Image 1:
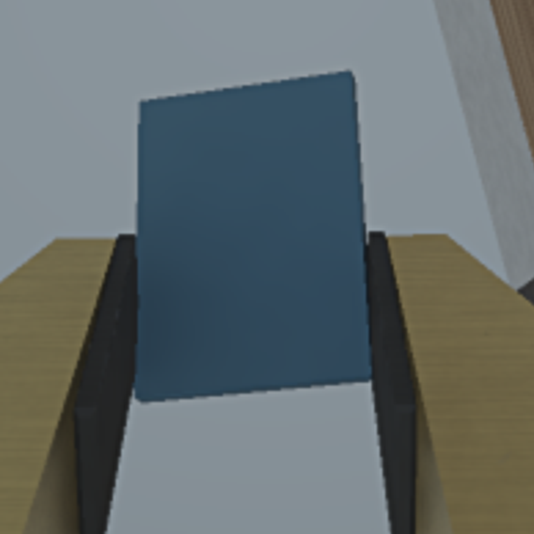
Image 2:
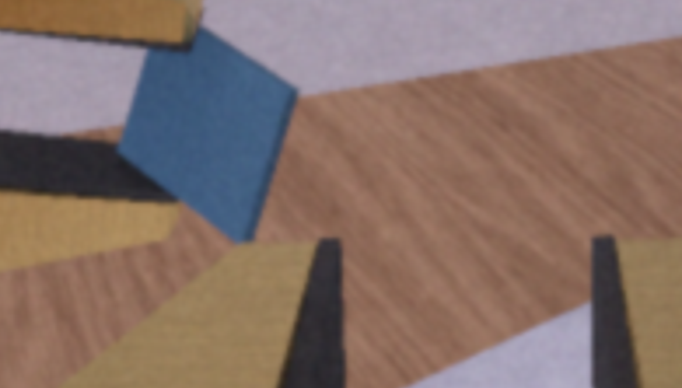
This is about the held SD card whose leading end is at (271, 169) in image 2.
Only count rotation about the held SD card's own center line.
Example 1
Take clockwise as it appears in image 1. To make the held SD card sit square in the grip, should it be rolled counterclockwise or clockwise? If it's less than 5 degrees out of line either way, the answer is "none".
clockwise
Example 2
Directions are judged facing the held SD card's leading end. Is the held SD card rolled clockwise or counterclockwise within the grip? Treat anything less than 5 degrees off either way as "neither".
clockwise
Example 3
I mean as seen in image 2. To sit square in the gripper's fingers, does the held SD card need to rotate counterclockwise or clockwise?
counterclockwise
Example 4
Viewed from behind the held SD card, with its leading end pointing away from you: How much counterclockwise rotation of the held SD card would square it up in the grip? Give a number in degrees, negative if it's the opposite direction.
-15
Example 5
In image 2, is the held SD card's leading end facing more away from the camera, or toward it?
toward
